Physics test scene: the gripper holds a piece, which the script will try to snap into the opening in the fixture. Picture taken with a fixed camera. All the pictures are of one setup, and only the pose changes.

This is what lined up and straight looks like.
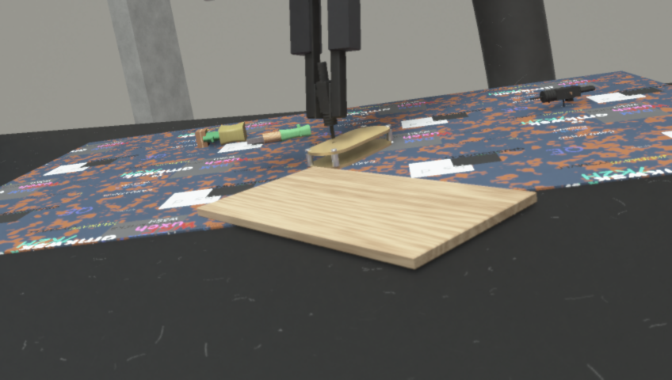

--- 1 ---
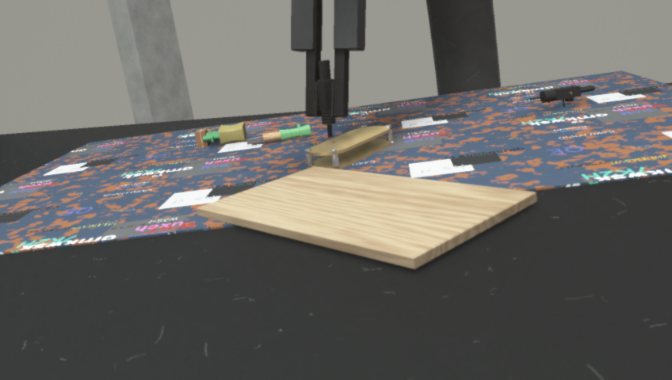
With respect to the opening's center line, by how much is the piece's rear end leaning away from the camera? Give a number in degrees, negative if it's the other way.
-3
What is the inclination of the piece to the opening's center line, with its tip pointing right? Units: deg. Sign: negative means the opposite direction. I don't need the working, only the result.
-4
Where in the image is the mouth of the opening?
(333, 142)

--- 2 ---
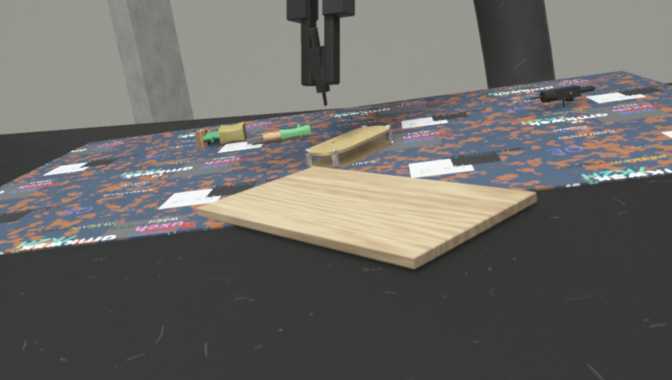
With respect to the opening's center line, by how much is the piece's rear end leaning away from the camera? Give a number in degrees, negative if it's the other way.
-3
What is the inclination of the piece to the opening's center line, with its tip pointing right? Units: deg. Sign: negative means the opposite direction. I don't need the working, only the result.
1
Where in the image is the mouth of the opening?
(333, 142)

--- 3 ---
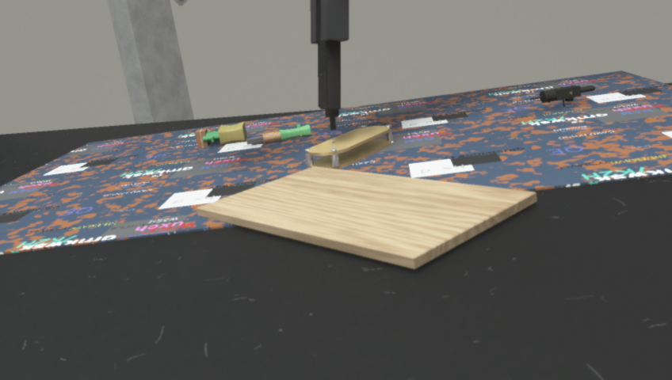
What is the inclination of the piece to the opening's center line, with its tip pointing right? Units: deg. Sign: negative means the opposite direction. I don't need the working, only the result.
-5
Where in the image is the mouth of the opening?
(333, 142)

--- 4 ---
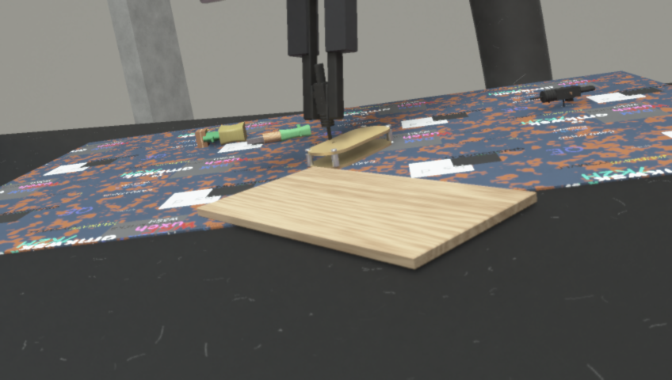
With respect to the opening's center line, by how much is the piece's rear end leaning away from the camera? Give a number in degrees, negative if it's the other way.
0
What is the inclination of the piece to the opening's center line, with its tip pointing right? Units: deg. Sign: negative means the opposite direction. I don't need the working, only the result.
0
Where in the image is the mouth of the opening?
(333, 142)

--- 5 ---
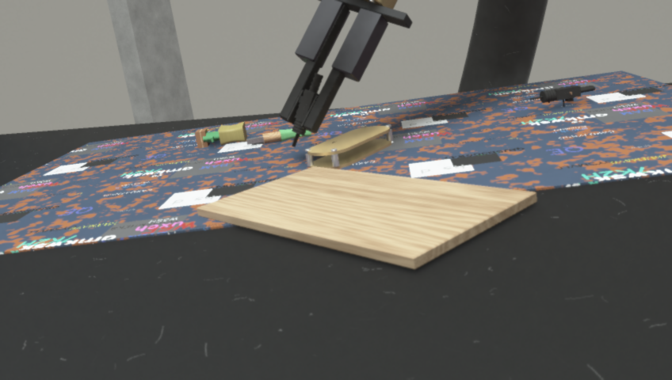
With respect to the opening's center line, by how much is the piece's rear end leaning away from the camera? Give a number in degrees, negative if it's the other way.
5
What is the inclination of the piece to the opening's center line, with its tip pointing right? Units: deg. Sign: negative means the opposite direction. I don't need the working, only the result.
-29
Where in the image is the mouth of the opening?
(333, 142)

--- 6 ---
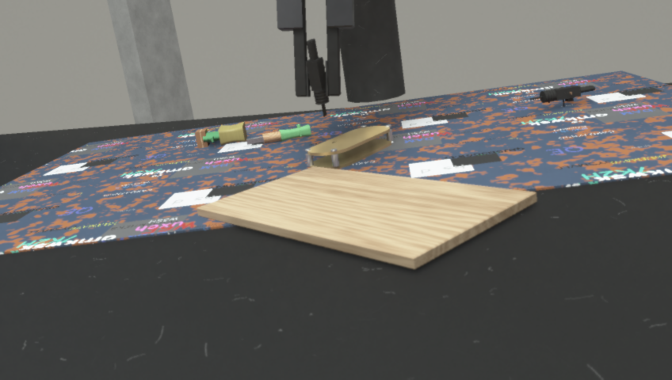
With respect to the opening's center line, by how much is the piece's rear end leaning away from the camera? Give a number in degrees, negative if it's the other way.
-9
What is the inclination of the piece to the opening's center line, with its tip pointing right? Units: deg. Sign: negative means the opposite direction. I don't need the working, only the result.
2
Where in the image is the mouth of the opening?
(333, 142)
